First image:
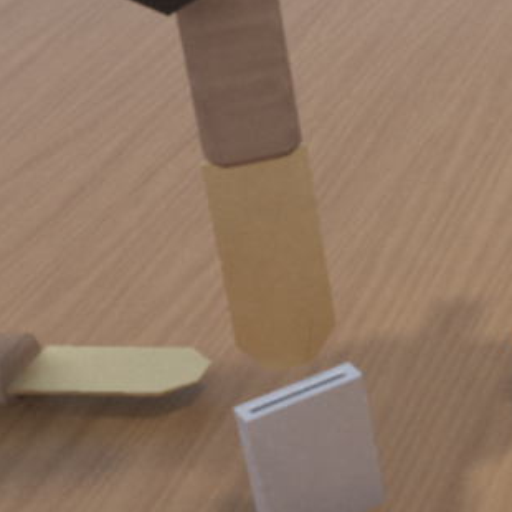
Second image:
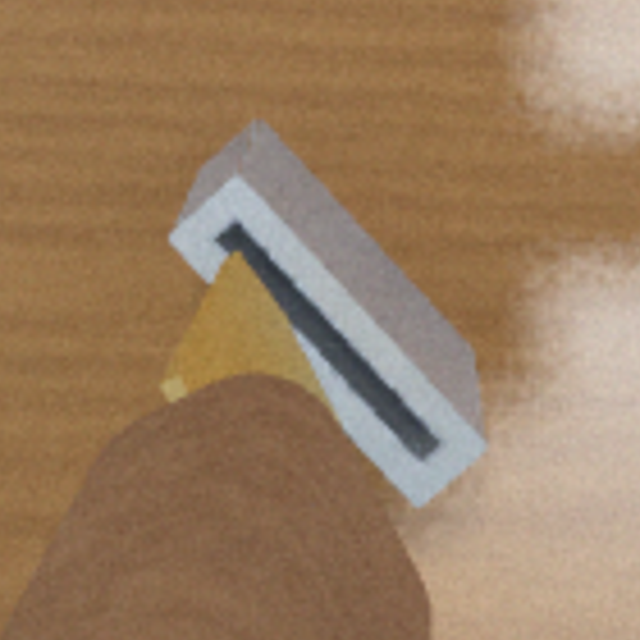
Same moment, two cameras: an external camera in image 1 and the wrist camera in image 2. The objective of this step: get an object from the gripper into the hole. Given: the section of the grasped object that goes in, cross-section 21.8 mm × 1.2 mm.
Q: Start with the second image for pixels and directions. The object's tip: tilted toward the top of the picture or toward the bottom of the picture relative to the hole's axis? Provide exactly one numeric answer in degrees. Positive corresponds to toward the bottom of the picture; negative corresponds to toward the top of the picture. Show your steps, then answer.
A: Tip at [309, 369]
50 mm back along its center line: [262, 550]
If it were straight, that would be at [283, 565]
The difference has a component of 14.5 px toward the top of the picture
At about 17.5 px/mm, that's 14.5 / 17.5 = 0.8 mm
Its rear end leans asin(0.8 / 50) = 1° that way, so its tip points toward the bottom of the picture
So: 1

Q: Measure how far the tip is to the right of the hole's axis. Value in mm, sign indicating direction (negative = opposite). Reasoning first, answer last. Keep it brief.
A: Tip at [309, 369], hole at [328, 343]
Gap along the axis ≈ 5.4 mm
Pushed straight in, it lands at [311, 353]
Its miss has a component of 17.3 px to the left
Scale that way ≈ 13.44 px/mm
Offset = 17.3 / 13.44 = 1.3 mm
So: -1.3

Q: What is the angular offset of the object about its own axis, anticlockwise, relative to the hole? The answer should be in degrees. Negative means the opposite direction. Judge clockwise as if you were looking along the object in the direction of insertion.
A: -15

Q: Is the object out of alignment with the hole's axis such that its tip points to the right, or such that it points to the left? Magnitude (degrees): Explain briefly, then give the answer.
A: Tip at [309, 369]
50 mm back along its center line: [262, 550]
If it were straight, that would be at [283, 565]
The difference has a component of 20.4 px to the left
At about 18.14 px/mm, that's 20.4 / 18.14 = 1.1 mm
Its rear end leans asin(1.1 / 50) = 1° that way, so its tip points to the right
So: 1° right

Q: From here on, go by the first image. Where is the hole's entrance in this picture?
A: [298, 391]

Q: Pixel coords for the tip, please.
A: [292, 367]

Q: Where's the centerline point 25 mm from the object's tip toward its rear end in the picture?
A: [273, 264]

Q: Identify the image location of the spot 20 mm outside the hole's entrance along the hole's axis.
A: [281, 311]

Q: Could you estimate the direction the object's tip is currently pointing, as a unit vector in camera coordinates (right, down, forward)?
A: [0.09, 0.91, 0.40]

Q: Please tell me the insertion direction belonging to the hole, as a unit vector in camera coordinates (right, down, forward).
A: [0.11, 0.90, 0.42]

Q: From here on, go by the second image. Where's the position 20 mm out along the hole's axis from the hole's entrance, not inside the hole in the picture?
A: [322, 404]

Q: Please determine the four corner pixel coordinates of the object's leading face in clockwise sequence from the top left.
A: [277, 317], [284, 313], [341, 421], [333, 424]

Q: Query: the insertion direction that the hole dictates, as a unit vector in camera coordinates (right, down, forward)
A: [0.07, -0.18, 0.98]

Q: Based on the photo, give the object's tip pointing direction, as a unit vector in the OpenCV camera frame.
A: [0.10, -0.17, 0.98]

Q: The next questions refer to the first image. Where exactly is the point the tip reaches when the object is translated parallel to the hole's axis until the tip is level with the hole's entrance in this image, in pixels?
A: [296, 388]
